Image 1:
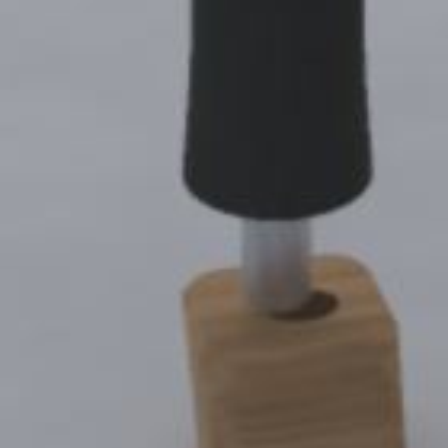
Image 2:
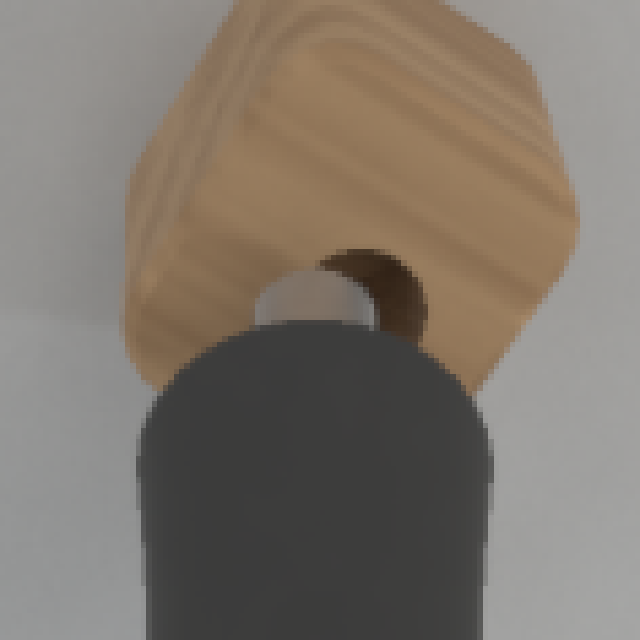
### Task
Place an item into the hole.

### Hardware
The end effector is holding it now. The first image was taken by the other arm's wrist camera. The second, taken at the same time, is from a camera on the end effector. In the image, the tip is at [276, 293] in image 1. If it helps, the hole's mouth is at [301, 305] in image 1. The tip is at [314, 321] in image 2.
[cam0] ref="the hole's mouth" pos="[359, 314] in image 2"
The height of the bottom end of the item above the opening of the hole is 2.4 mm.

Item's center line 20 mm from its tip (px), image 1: [276, 140]
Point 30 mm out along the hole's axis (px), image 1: [280, 57]
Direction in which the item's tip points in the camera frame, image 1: [0.08, 0.83, 0.56]
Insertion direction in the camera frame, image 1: [0.14, 0.90, 0.41]
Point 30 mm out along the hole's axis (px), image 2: [390, 531]
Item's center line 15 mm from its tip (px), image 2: [314, 461]
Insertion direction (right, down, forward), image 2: [-0.04, -0.58, 0.82]
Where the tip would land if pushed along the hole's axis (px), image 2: [312, 305]
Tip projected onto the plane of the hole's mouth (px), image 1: [278, 312]
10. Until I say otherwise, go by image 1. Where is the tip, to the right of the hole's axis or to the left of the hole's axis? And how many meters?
0.0027 m left
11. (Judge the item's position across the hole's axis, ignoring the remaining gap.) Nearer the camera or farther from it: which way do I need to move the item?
Farther from it.
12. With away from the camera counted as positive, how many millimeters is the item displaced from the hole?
-1.5 mm
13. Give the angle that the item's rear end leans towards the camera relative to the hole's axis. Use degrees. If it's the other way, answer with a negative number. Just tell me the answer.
9
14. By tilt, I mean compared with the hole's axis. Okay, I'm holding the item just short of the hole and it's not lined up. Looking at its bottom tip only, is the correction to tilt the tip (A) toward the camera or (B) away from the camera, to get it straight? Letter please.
A
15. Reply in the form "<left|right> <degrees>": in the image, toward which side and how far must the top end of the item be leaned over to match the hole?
left 4
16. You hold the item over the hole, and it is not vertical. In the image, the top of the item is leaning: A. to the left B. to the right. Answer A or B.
B
